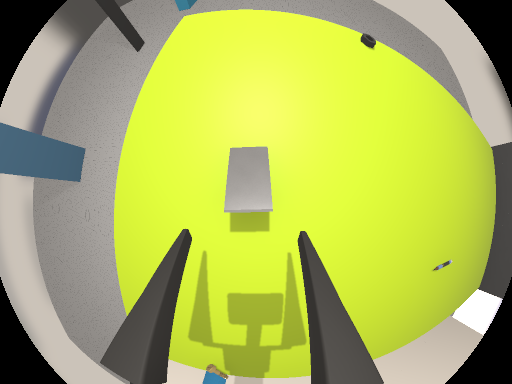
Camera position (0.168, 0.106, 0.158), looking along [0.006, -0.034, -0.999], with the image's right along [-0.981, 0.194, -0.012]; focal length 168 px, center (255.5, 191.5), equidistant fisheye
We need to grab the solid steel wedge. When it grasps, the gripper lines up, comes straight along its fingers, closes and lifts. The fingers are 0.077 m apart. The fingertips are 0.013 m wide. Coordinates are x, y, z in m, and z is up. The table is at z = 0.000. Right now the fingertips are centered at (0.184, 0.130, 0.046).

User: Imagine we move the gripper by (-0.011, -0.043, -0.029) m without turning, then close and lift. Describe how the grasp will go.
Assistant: It's held firmly, and lifts cleanly.

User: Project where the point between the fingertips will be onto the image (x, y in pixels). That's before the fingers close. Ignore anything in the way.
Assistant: (248, 176)
